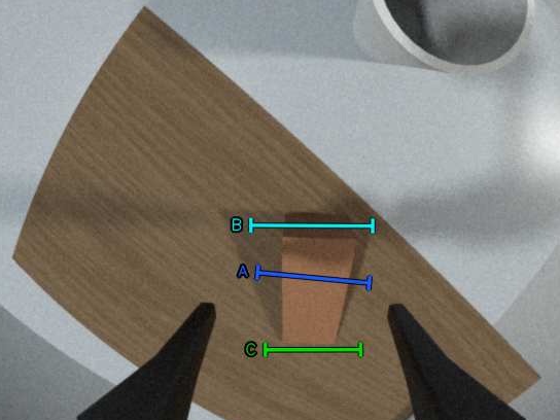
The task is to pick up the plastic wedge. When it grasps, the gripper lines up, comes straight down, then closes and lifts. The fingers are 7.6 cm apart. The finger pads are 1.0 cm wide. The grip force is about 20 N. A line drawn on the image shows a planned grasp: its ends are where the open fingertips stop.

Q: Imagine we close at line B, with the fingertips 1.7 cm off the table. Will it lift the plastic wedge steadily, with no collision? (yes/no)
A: yes
